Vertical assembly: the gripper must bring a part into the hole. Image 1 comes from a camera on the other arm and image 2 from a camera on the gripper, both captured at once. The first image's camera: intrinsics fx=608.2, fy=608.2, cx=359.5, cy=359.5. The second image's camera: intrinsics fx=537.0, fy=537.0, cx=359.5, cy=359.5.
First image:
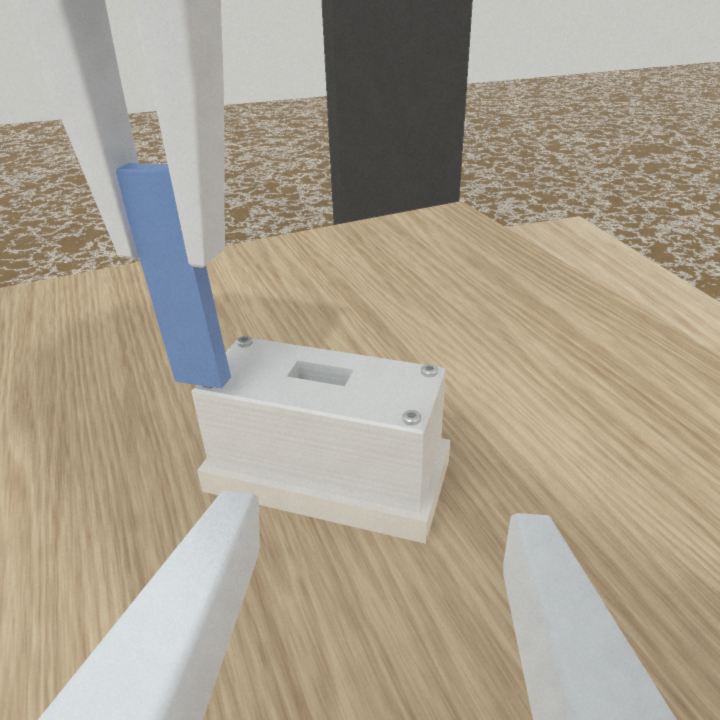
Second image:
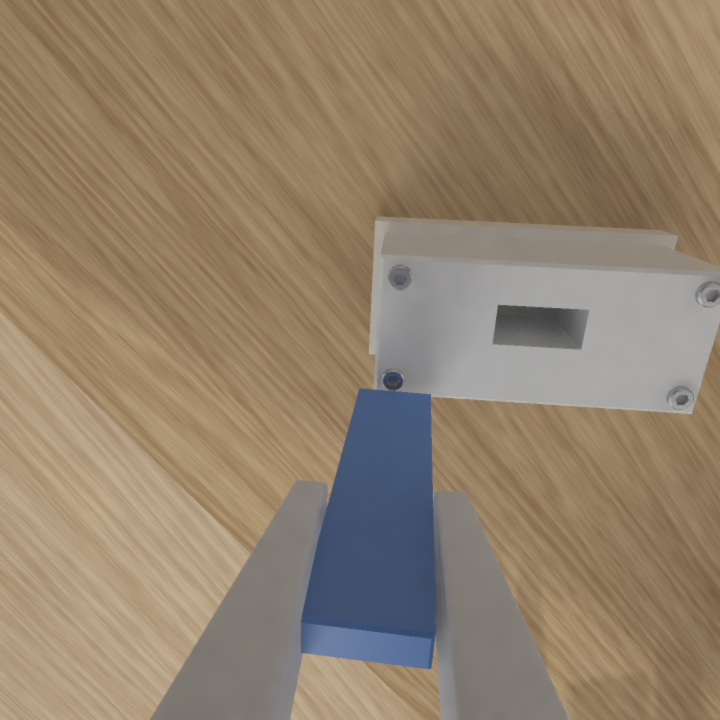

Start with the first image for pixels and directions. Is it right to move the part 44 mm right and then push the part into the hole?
No. Swing the part's tail end 2.0° right, pivoting on its tip. Then make that move, and push it straight in.
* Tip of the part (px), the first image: (203, 380)
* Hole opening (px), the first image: (320, 373)
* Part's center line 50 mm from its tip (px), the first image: (171, 258)
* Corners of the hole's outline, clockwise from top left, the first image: (297, 360), (353, 369), (344, 386), (286, 376)
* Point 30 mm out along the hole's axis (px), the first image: (315, 306)
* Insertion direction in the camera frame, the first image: [0.03, 0.82, 0.57]
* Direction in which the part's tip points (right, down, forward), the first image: [0.07, 0.83, 0.56]
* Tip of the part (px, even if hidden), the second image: (394, 401)
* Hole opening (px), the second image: (540, 327)
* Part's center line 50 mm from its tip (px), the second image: (380, 514)
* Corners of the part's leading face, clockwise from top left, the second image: (361, 389), (428, 394), (426, 414), (360, 408)
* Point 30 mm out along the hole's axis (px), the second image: (572, 370)
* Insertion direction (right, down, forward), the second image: [0.07, -0.37, 0.93]
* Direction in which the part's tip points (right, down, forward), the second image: [0.11, -0.37, 0.92]
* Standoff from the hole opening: 5 mm
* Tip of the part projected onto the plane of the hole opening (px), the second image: (394, 394)
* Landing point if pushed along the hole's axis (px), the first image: (205, 391)

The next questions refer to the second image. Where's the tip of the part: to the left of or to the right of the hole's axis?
Left

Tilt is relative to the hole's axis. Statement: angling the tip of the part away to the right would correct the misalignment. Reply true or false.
false

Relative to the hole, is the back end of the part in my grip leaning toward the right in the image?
No
